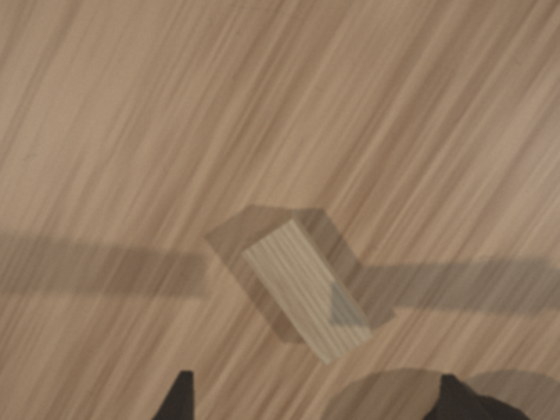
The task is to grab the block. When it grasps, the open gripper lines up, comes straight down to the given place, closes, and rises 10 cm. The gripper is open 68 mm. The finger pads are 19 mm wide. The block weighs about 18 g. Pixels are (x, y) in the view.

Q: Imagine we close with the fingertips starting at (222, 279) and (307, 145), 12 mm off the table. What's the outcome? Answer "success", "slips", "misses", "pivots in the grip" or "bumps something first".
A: slips
